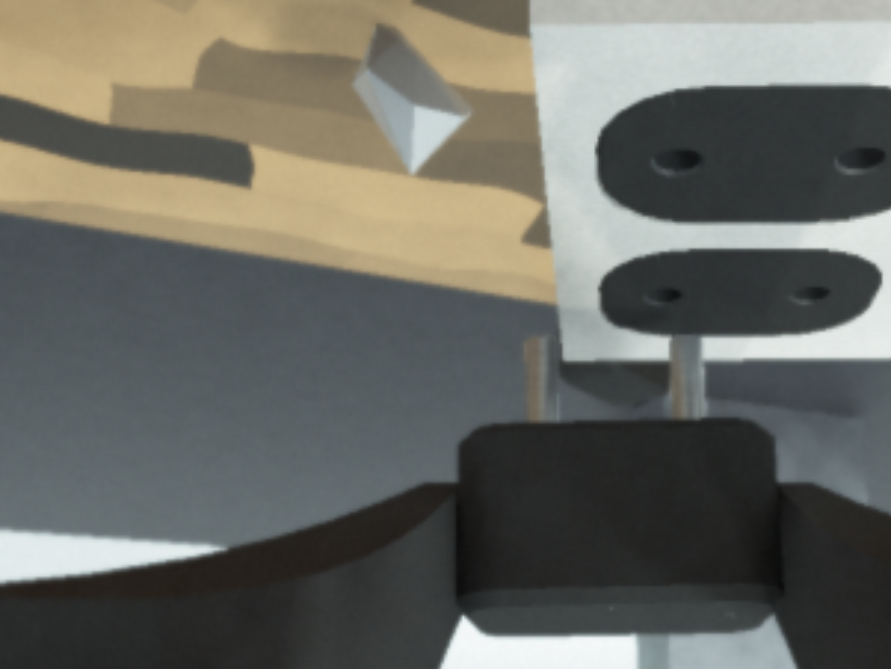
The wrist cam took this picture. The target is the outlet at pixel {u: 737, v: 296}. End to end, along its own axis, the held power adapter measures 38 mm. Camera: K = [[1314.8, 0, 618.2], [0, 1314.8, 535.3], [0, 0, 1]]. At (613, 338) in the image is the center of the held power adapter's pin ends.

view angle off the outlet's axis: 67°
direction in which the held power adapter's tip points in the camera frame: [-0.02, -0.97, 0.26]
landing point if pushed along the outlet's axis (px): (613, 309)

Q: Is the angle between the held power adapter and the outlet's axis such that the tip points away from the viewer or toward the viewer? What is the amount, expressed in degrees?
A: 2° away

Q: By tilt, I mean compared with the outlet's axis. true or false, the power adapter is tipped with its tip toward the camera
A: false

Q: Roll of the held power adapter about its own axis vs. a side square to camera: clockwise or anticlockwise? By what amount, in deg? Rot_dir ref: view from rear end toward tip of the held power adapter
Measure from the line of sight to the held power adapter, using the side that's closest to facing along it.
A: 0°
